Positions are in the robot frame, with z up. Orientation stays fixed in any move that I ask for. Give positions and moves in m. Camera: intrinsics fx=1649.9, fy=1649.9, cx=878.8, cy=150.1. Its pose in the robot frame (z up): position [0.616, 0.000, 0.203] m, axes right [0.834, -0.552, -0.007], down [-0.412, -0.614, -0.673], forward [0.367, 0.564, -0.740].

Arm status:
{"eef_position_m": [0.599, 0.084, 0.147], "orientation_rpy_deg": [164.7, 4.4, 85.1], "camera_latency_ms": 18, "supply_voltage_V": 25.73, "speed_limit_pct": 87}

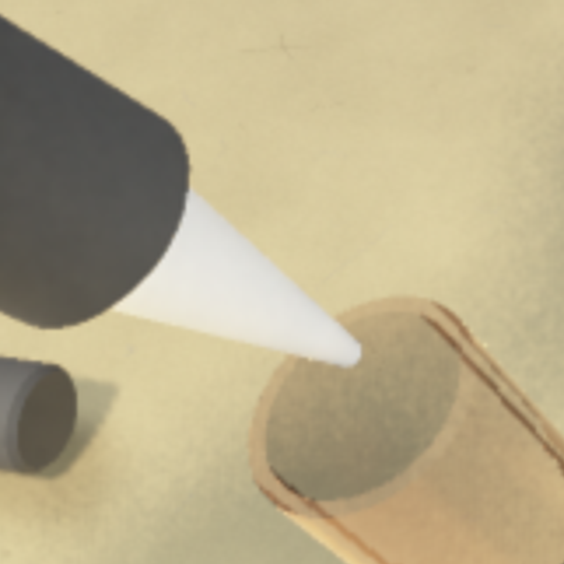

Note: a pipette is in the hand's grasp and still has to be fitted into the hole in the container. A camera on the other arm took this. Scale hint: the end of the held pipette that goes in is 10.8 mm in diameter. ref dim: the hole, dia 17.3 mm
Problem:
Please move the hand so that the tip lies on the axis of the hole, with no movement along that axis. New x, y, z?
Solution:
[0.597, 0.084, 0.146]

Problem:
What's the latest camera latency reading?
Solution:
18 ms

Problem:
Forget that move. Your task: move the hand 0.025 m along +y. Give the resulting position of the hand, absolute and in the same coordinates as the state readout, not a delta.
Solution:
[0.599, 0.109, 0.147]
